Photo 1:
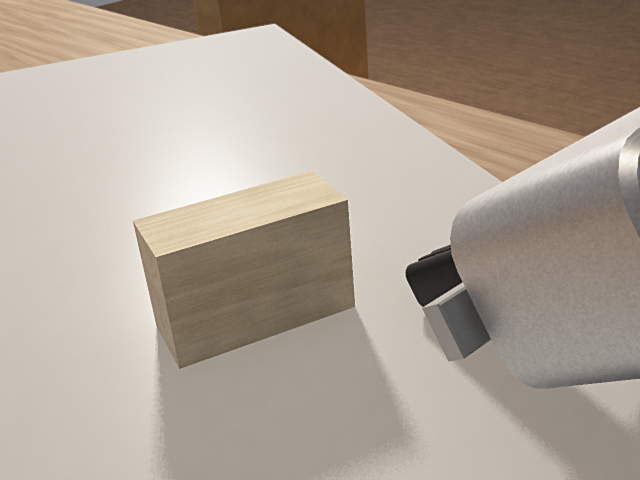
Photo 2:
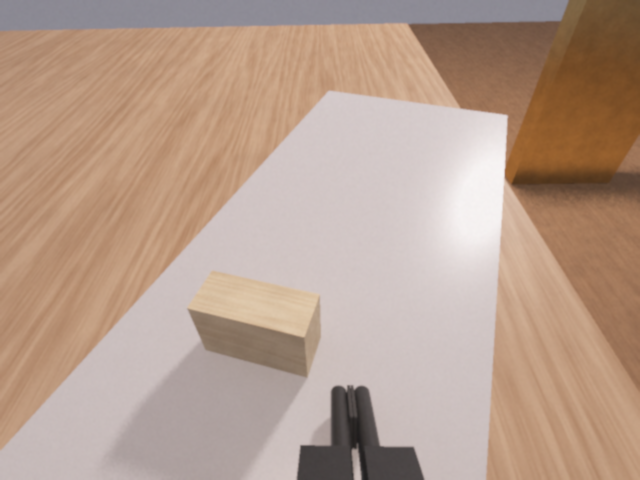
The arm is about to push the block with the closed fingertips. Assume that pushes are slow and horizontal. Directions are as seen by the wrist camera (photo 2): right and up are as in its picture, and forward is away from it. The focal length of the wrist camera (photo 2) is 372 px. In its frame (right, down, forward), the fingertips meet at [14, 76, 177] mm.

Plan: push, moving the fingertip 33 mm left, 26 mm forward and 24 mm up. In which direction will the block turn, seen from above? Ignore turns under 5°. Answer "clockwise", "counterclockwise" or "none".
counterclockwise
